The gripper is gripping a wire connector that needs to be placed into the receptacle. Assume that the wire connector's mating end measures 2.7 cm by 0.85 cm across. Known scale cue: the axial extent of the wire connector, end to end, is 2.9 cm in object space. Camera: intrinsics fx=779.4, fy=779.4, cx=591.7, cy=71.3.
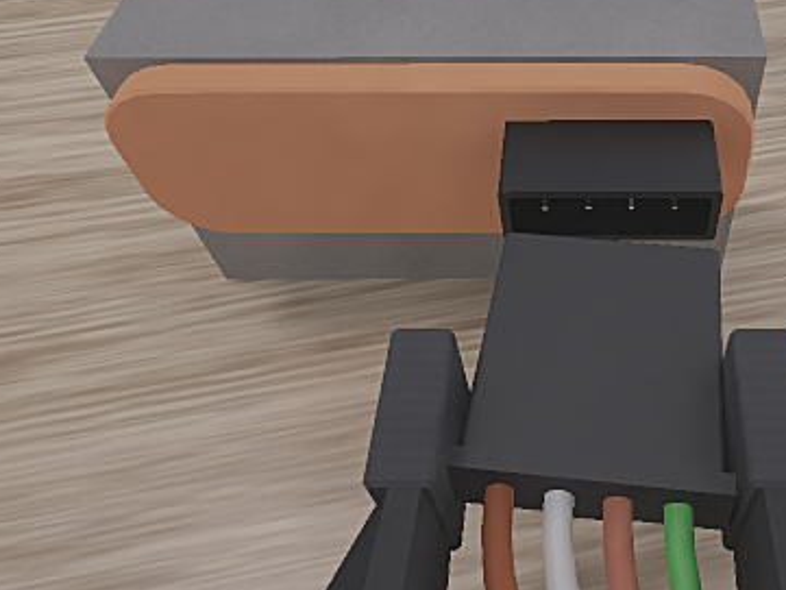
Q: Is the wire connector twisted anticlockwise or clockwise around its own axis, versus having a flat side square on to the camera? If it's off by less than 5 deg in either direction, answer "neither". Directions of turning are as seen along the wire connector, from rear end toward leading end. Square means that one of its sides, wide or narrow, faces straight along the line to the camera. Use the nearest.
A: neither
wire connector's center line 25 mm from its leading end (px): (592, 457)
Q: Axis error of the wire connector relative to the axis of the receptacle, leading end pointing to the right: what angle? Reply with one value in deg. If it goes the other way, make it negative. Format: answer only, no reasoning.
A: 5
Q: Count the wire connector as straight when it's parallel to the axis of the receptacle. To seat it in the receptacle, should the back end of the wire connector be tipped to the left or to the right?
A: right
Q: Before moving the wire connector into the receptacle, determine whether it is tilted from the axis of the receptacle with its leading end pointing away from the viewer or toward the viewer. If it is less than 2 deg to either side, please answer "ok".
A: away
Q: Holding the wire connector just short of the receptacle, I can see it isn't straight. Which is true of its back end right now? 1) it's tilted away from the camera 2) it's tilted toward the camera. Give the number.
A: 2
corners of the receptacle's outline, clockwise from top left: (507, 197), (713, 197), (706, 235), (512, 235)
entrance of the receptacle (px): (610, 217)
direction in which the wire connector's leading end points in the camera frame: [0.10, -0.65, 0.75]
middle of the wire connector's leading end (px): (611, 259)
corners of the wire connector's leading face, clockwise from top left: (505, 230), (720, 247), (713, 287), (509, 270)
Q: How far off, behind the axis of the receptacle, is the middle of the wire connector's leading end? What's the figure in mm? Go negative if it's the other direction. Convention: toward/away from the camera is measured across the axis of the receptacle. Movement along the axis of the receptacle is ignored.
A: -1.7
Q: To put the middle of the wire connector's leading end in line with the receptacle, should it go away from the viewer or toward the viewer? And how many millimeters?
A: away, 1.7 mm
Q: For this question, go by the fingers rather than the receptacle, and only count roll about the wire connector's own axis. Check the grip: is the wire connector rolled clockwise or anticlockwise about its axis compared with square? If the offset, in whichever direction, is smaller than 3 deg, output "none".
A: none
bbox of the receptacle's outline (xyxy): [507, 197, 713, 235]
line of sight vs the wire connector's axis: 54 deg
